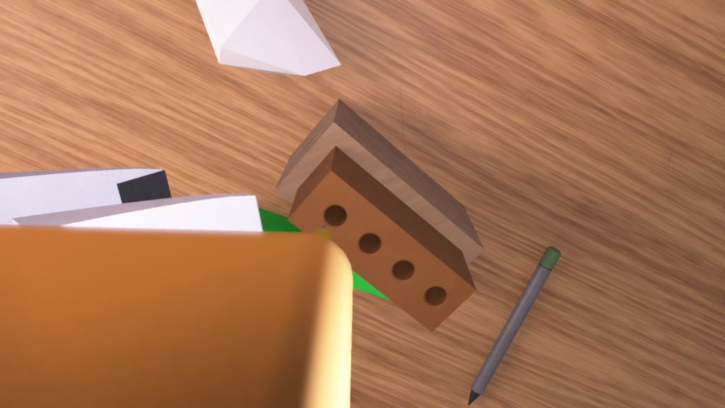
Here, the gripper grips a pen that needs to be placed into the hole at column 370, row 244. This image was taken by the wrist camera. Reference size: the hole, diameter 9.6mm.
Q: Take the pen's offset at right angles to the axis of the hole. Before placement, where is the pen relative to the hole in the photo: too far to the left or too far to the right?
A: It's too far to the left.
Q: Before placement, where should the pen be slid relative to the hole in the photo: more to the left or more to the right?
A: It should be slid more to the right.
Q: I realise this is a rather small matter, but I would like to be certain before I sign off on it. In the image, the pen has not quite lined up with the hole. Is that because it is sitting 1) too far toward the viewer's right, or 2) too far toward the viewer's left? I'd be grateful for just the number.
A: 2
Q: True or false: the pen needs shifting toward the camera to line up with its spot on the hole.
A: False
